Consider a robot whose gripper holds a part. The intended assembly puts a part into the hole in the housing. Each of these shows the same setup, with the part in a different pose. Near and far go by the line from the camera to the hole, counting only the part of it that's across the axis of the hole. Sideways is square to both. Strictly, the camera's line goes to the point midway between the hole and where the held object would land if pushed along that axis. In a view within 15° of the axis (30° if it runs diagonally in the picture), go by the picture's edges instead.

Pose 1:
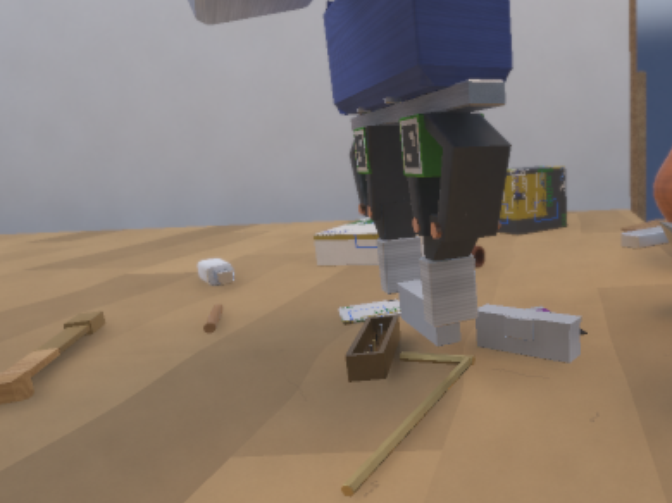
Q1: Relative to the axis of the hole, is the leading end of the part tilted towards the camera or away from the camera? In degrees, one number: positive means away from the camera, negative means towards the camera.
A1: 0.0
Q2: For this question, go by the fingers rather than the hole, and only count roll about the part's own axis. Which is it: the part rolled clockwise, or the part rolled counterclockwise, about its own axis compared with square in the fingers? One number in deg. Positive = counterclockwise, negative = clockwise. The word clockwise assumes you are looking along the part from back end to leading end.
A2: 0.0

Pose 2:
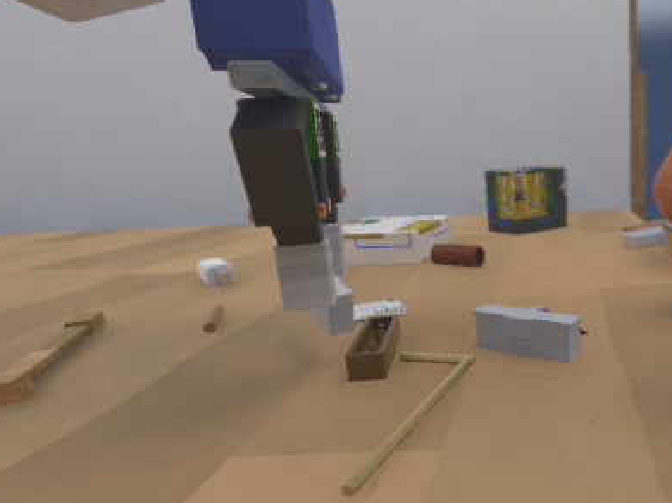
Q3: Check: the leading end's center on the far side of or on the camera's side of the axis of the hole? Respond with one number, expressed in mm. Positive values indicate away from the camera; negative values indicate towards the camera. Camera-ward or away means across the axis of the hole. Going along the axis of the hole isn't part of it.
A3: 11.2
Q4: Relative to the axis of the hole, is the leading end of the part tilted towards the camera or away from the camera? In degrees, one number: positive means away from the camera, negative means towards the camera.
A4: 7.3
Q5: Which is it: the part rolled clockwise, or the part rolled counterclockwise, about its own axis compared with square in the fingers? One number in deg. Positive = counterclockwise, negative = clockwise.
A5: 23.8

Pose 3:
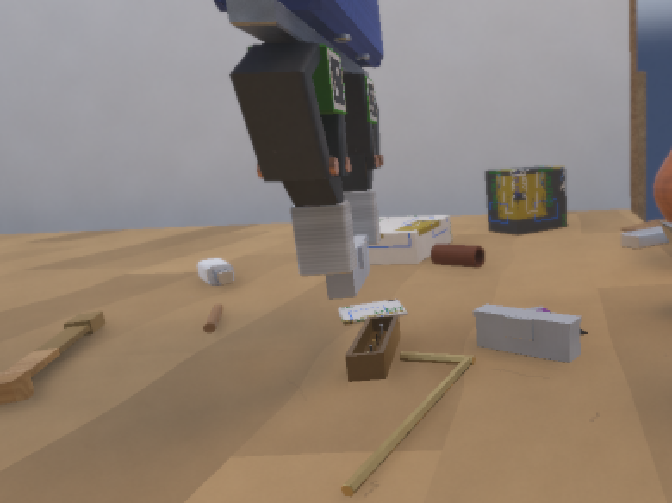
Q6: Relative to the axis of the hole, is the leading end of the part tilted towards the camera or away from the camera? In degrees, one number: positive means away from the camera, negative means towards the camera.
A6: 0.3
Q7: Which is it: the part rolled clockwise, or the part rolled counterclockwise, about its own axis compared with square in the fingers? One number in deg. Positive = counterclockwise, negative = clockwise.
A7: 2.5
